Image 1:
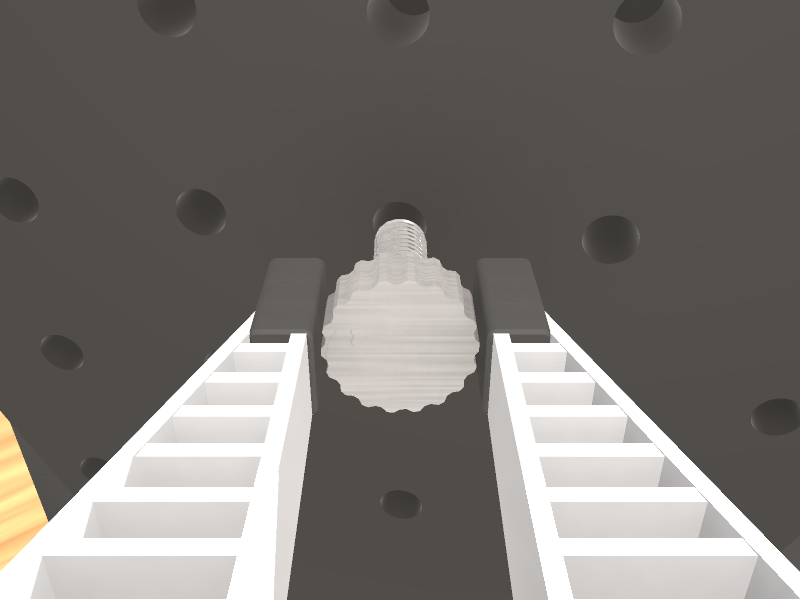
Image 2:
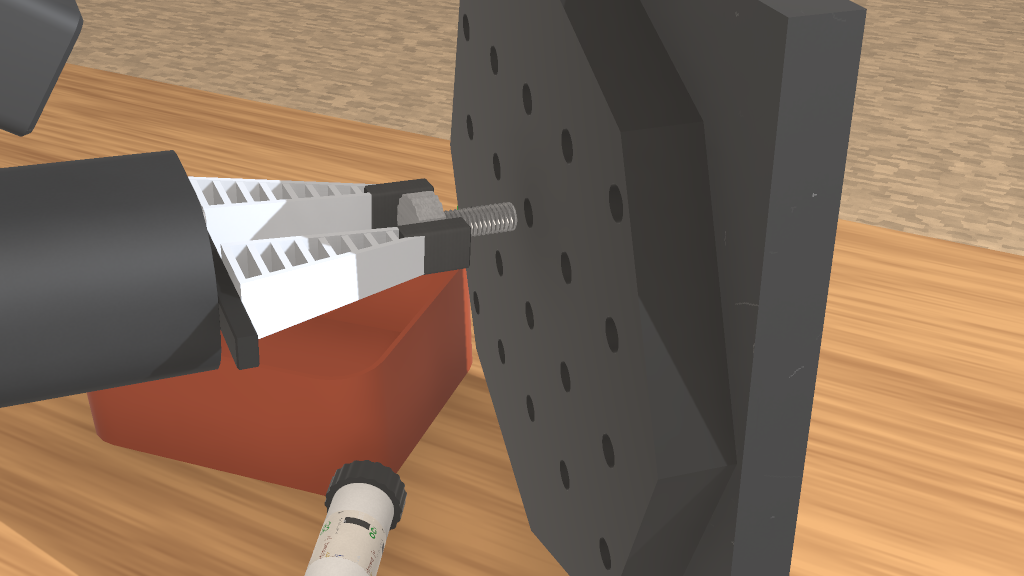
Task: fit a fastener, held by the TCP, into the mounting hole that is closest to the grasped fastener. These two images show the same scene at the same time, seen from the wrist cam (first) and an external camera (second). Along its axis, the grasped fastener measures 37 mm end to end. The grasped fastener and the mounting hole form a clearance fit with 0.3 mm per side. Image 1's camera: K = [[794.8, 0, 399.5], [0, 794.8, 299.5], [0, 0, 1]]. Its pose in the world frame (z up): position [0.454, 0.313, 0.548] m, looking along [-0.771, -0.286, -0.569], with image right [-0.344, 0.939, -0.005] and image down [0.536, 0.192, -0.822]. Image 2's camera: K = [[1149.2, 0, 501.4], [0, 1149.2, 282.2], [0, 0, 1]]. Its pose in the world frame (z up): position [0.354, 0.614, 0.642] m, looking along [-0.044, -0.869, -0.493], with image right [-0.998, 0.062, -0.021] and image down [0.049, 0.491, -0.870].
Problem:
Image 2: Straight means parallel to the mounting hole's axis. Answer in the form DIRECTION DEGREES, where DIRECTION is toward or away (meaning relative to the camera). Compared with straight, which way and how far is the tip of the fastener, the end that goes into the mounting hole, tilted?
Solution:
away 9
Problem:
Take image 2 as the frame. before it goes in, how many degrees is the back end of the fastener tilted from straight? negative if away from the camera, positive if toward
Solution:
+9°
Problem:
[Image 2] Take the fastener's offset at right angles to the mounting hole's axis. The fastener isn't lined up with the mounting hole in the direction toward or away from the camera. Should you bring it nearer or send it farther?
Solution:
Farther
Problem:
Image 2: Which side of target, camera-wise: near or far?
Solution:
Near.
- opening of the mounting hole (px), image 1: (399, 226)
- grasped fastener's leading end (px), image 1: (400, 241)
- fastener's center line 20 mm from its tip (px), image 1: (400, 294)
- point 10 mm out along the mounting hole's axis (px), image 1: (391, 252)
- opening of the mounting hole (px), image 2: (528, 212)
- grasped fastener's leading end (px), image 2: (511, 216)
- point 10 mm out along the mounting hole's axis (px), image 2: (499, 216)
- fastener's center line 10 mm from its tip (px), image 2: (484, 220)
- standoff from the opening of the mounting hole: 6.2 mm
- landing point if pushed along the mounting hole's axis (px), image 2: (529, 213)
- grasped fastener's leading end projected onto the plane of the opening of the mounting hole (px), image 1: (404, 225)
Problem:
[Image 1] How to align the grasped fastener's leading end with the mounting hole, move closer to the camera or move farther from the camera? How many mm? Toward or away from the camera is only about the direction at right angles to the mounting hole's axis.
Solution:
0.4 mm farther
